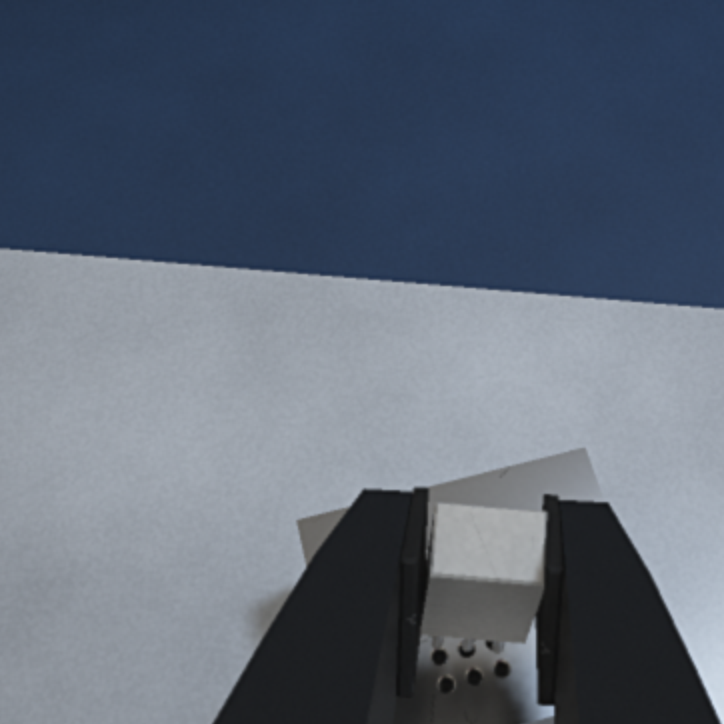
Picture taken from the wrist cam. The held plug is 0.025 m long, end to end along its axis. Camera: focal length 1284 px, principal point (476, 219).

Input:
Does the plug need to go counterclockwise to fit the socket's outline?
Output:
Yes
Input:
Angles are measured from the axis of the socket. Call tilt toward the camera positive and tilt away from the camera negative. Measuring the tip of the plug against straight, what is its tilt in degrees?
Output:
+3°
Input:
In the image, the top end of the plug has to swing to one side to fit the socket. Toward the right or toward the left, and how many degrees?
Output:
Toward the left, 4°
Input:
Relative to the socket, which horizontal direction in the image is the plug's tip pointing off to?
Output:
Left
